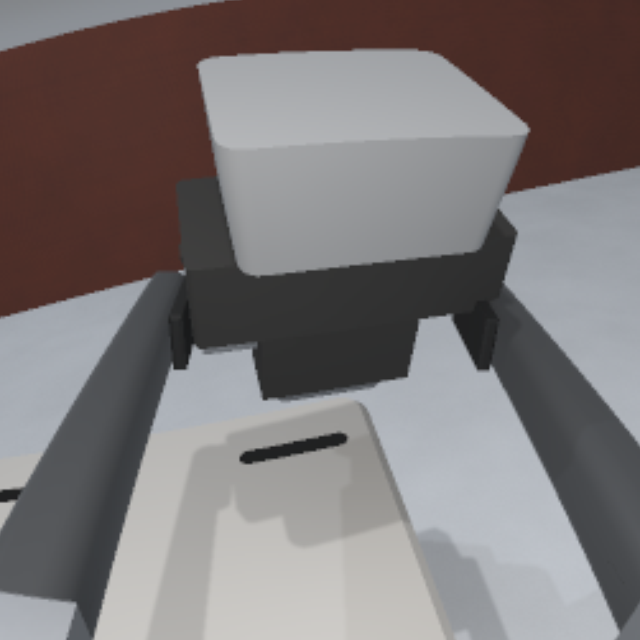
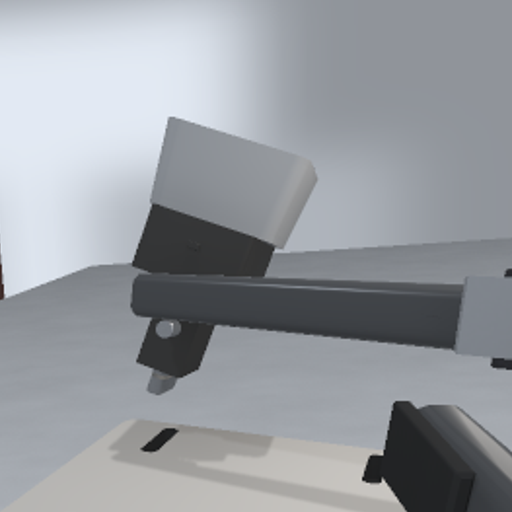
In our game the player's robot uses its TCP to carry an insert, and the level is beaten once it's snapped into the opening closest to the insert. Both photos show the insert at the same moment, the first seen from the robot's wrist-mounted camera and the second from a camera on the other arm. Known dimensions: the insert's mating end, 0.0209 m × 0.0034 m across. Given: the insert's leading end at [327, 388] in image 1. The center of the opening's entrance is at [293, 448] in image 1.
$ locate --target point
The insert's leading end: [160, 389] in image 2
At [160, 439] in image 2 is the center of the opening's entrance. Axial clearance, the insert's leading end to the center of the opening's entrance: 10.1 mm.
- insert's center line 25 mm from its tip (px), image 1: [336, 286]
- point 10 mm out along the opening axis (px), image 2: [162, 398]
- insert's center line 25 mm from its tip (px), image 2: [196, 291]
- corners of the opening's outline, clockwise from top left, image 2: [138, 450], [165, 427], [180, 429], [155, 452]
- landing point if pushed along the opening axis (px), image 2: [158, 428]
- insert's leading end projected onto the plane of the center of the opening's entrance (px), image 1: [334, 429]
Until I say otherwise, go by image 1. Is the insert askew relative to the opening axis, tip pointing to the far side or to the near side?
far side
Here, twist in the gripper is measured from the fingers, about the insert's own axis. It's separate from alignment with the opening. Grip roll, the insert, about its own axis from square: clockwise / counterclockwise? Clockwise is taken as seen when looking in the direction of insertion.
counterclockwise
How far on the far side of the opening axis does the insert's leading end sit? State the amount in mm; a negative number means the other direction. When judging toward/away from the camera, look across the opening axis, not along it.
+3.5
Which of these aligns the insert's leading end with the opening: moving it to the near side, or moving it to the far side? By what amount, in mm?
3.5 mm to the near side
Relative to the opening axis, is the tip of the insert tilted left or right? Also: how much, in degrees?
8.4 degrees left
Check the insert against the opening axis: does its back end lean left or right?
right
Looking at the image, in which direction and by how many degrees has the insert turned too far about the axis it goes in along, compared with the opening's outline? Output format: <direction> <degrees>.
counterclockwise 3.7
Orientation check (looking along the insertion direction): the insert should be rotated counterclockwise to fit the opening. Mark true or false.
False
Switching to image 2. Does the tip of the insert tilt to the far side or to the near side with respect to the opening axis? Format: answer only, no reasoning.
near side
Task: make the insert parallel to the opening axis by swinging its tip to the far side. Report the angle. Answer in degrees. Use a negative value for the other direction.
+3.5
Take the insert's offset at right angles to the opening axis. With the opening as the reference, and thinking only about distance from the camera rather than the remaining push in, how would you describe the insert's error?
Further from the camera than the target
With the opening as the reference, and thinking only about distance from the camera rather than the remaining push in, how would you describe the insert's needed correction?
Closer to the camera
